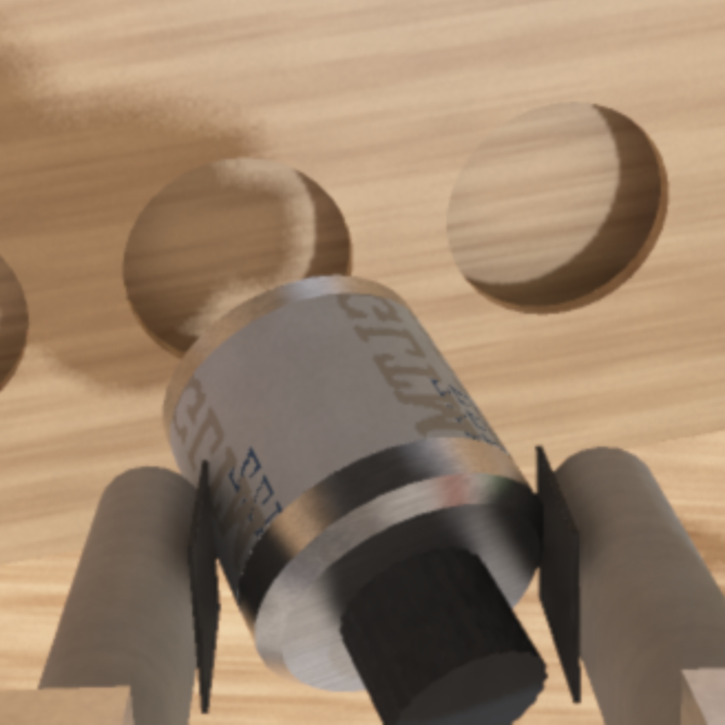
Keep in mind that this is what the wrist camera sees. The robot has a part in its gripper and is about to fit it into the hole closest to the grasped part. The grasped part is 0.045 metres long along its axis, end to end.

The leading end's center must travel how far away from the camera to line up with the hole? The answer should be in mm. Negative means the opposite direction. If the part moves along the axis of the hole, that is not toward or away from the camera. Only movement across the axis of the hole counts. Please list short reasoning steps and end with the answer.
Leading end at (287, 371), hole at (238, 267)
Gap along the axis ≈ 46.8 mm
Pushed straight in, it lands at (234, 218)
Its miss has a component of 47.6 px closer to the camera
Scale that way ≈ 6.09 px/mm
Offset = 47.6 / 6.09 = 7.8 mm
Answer: 7.8
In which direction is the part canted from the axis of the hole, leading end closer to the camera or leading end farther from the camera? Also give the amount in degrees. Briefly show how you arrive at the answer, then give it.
If it were straight, the part would be seen about 31° from end-on
It's seen about 50° from end-on
Its tail end leans 50 - 31 = 19° farther from the camera, so its leading end points closer to the camera
Answer: Closer, 19 deg
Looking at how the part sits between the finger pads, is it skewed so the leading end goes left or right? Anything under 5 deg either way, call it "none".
Left
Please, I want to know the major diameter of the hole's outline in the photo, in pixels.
232 px
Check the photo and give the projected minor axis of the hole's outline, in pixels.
208 px
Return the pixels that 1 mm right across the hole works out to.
6.7
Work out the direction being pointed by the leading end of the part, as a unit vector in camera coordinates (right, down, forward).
[-0.33, -0.59, 0.73]
